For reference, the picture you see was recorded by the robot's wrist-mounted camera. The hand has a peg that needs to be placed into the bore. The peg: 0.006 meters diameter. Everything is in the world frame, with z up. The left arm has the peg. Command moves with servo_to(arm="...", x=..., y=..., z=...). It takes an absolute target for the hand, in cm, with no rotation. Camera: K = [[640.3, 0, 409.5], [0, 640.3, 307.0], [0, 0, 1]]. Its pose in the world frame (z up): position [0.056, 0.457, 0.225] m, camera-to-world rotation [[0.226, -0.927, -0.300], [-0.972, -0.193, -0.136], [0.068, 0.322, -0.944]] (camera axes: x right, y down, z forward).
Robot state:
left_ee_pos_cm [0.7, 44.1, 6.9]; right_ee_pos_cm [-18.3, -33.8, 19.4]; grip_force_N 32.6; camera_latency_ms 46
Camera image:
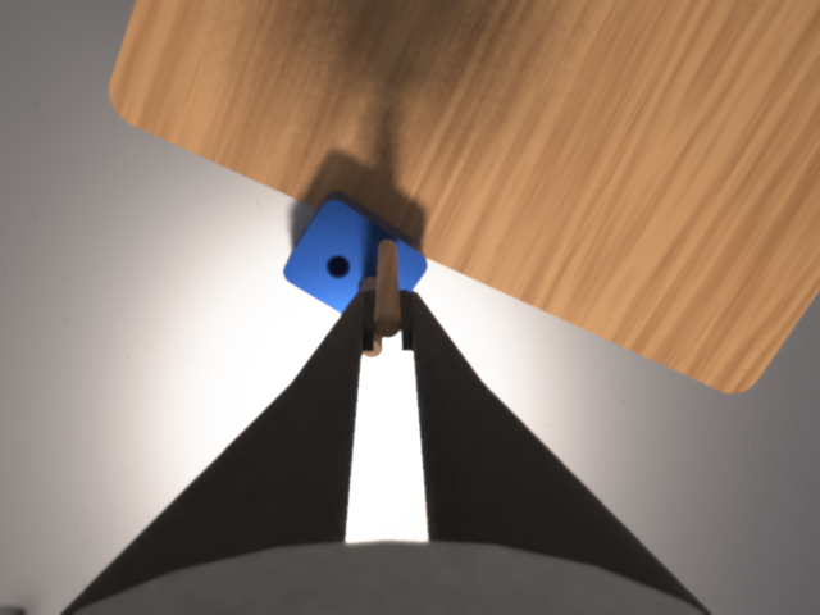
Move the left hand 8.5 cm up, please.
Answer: servo_to(arm="left", x=0.7, y=44.1, z=15.4)
